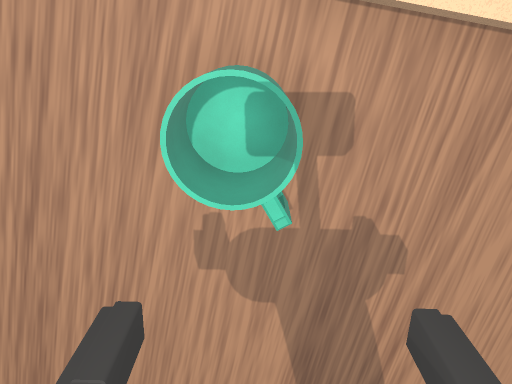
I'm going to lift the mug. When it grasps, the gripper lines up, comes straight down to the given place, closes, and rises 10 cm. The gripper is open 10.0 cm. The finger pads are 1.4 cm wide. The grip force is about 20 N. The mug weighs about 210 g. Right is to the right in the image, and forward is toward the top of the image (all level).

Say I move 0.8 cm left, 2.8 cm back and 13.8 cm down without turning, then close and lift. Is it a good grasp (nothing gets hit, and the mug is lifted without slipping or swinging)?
No.

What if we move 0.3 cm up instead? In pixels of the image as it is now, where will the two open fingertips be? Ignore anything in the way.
[141, 326] and [411, 333]

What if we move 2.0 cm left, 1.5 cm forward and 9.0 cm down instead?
[148, 200] and [321, 204]

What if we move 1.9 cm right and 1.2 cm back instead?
[195, 347] and [453, 353]

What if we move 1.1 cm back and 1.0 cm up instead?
[139, 364] and [414, 370]
